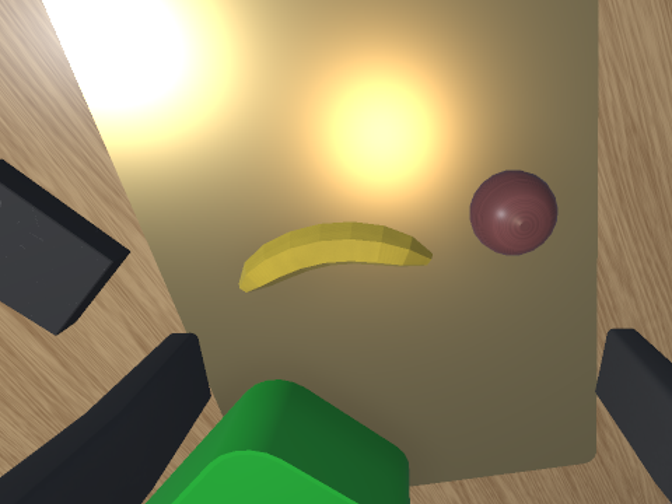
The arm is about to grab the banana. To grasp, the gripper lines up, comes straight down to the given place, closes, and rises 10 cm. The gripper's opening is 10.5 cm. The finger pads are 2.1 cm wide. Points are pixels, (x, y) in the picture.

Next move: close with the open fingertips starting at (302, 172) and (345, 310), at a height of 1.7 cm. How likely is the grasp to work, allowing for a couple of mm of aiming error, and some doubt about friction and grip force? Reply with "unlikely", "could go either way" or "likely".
could go either way
